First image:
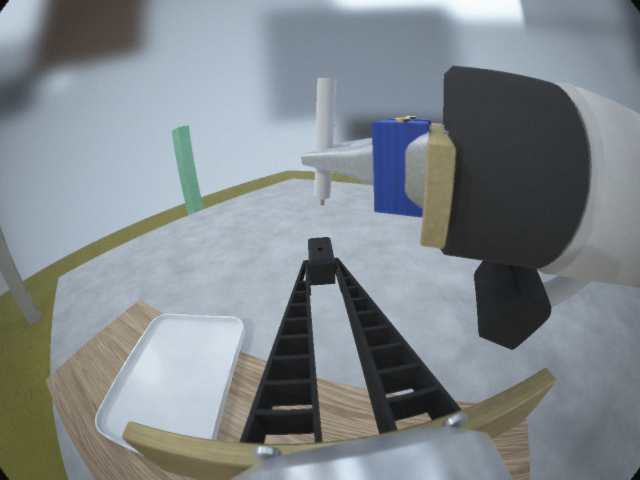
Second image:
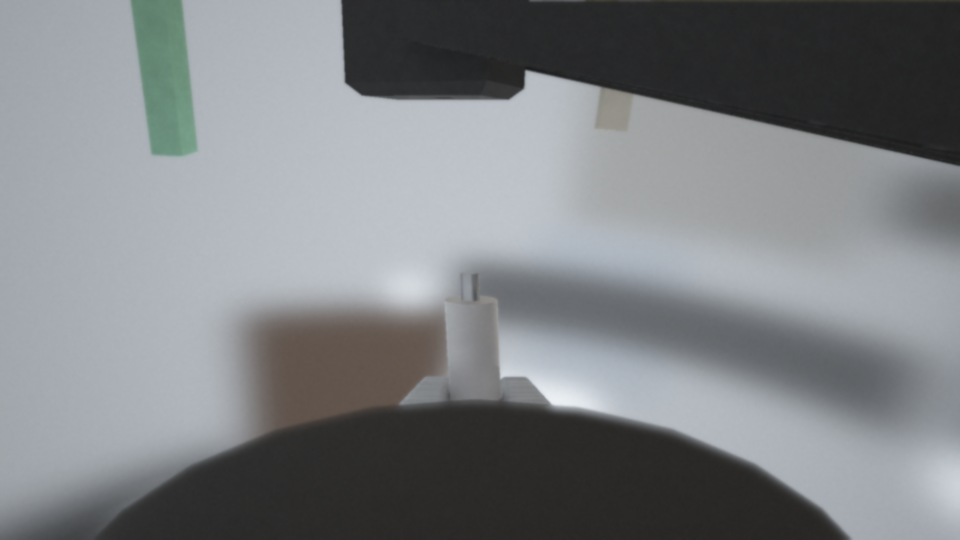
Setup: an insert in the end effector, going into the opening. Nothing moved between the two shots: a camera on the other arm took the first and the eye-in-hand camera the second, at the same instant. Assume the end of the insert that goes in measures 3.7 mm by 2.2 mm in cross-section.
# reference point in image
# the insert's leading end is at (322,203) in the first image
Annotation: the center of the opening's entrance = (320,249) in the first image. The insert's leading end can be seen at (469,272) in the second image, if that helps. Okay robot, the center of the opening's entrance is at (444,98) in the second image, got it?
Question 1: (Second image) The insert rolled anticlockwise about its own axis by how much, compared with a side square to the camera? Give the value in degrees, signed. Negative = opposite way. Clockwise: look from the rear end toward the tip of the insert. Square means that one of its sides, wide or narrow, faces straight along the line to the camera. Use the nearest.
31.1

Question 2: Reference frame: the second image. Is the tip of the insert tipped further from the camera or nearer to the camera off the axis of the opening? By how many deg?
Further, 7.2°

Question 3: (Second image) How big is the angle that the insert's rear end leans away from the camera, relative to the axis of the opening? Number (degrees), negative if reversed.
-7.2
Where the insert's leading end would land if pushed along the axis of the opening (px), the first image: (324,255)

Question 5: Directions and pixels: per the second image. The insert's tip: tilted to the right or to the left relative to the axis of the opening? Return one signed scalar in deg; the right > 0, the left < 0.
-3.9

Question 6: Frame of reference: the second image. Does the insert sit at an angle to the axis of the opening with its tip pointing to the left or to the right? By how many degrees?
Left, 3.9°
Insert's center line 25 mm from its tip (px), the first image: (324,153)
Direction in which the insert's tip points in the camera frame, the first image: [-0.03, 0.81, 0.59]

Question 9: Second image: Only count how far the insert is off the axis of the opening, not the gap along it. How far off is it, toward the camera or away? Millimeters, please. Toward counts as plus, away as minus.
+5 mm

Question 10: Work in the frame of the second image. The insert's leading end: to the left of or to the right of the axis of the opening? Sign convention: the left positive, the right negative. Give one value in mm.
-5

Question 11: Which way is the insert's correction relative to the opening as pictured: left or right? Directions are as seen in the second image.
Left

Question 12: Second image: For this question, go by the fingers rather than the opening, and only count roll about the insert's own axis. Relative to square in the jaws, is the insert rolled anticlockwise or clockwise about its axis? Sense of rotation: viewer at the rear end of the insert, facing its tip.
Anticlockwise
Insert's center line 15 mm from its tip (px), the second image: (473,353)
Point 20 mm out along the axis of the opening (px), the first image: (318,216)
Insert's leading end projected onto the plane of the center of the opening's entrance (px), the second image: (473,97)
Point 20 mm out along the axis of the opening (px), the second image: (443,214)
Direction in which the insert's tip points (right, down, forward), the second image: [-0.04, -0.99, -0.16]

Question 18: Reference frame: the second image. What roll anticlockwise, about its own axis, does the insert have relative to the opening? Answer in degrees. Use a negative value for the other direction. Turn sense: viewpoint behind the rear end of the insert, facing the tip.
0.8

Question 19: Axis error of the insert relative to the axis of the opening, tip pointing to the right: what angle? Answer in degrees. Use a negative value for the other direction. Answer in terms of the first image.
-4.4

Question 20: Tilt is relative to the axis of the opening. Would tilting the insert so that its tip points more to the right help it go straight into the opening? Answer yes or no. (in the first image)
yes
